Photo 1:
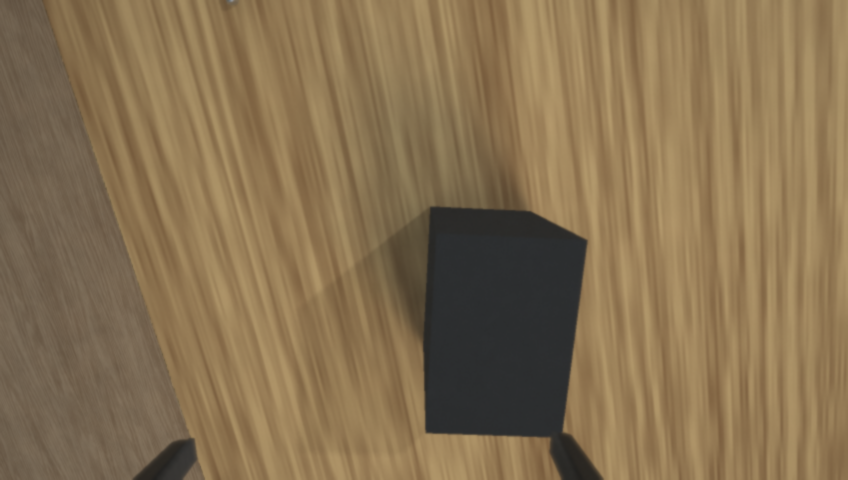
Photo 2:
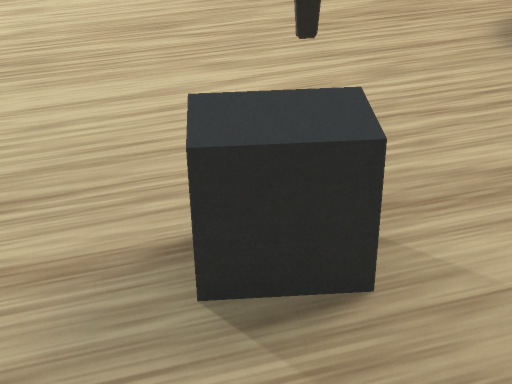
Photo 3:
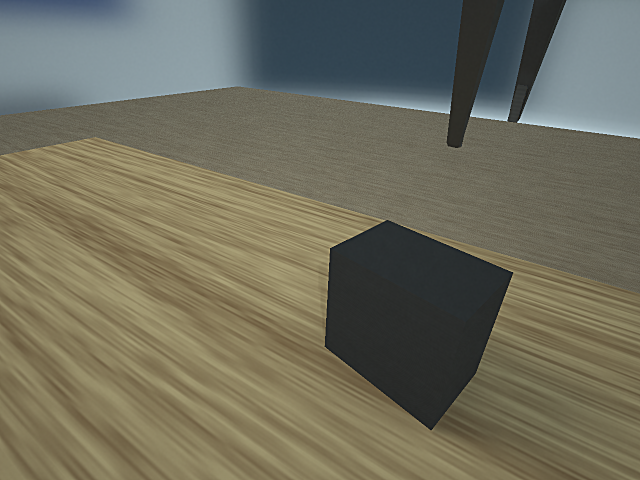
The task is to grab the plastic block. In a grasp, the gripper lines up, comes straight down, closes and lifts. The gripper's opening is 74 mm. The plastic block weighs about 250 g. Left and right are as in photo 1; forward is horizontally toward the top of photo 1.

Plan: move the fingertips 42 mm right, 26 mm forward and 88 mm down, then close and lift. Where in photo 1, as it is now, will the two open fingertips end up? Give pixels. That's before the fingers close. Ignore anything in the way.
[408, 240] and [589, 238]

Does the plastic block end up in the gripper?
Yes.
